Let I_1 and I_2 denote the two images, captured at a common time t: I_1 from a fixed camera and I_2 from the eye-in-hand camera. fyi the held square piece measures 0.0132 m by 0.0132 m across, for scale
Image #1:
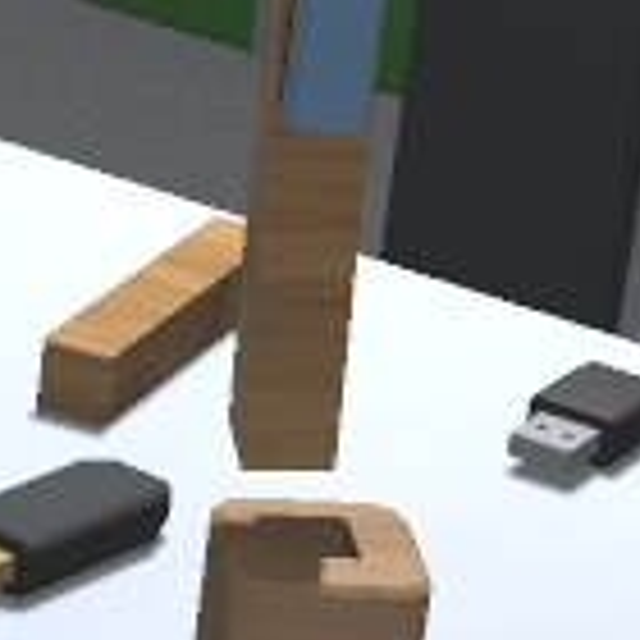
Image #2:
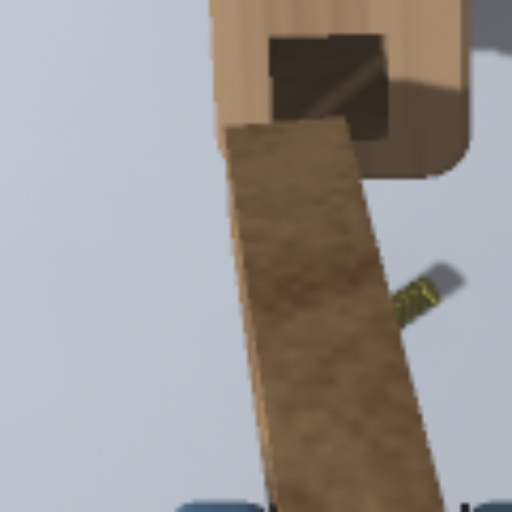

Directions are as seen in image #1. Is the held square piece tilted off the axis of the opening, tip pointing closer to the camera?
no
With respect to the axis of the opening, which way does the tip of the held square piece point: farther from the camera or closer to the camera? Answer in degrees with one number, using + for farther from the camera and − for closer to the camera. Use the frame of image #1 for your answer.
+8
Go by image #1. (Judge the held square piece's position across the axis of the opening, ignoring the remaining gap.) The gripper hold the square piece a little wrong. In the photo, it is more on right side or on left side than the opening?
Left side
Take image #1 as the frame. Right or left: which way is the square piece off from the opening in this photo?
It's off to the left.
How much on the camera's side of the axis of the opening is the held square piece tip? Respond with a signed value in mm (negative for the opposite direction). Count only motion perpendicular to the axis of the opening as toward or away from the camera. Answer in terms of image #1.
-3.8
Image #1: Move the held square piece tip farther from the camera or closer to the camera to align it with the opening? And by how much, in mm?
closer, 3.8 mm
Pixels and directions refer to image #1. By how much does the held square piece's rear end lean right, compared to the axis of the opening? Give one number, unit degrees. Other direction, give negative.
-2
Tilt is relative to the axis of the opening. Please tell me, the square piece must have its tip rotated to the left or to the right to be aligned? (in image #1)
To the left.
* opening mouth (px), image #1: [307, 536]
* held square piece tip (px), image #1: [281, 448]
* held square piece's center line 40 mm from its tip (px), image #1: [305, 194]
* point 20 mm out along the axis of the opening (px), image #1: [325, 405]
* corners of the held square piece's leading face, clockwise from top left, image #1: [232, 425], [317, 425], [330, 470], [244, 471]
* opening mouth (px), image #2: [328, 88]
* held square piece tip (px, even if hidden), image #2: [286, 170]
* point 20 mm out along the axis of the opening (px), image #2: [329, 176]
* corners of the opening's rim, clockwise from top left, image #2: [268, 36], [386, 34], [388, 139], [272, 140]
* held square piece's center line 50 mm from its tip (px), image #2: [347, 489]
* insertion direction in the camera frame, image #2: [0.08, -0.33, 0.94]
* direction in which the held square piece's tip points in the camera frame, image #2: [-0.05, -0.38, 0.92]
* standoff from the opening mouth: 11.1 mm
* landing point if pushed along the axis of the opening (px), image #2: [288, 122]
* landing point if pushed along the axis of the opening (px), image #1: [271, 520]
